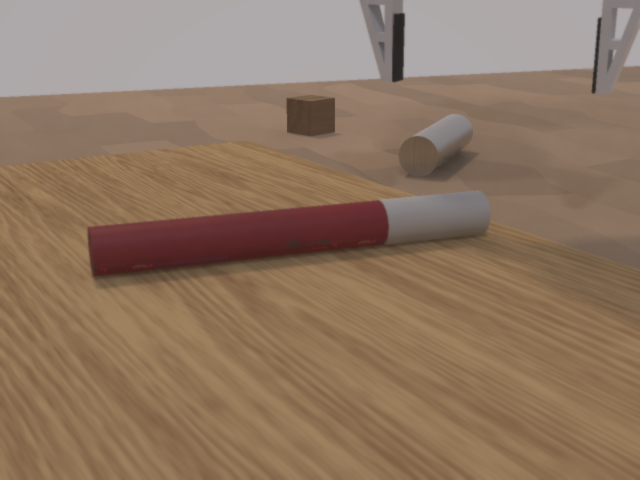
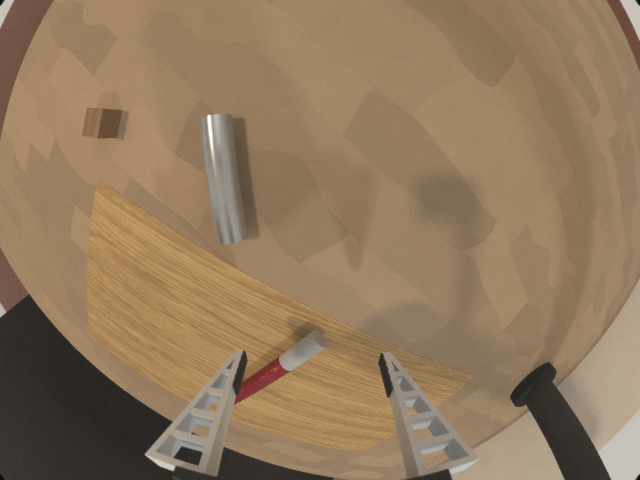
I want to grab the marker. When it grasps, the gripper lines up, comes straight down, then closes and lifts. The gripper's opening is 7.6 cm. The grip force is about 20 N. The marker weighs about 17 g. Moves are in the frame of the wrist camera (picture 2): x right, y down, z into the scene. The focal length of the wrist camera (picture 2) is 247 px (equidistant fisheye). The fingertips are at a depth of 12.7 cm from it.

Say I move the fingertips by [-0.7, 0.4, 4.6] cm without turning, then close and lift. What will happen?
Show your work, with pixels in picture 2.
Open fingertips: [255, 333] and [356, 335]
Their height above the table: 1.0 cm
Way in: clear.
The fingers overlap it by 0.6 cm from their tips.
They meet a corner or a slope.
That's too steep for friction to hold.
Answer: It slips out as the fingers close.

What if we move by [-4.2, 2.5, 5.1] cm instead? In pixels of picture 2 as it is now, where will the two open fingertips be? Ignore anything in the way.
[218, 350] and [309, 357]

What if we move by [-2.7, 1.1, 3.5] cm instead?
[226, 344] and [330, 350]

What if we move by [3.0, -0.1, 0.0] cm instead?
[297, 357] and [426, 351]

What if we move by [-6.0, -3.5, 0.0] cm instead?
[155, 290] and [272, 301]

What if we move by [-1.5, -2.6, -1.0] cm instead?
[210, 316] and [357, 322]

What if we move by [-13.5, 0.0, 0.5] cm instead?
[97, 323] and [168, 341]

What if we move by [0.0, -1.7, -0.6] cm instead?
[241, 333] and [383, 335]
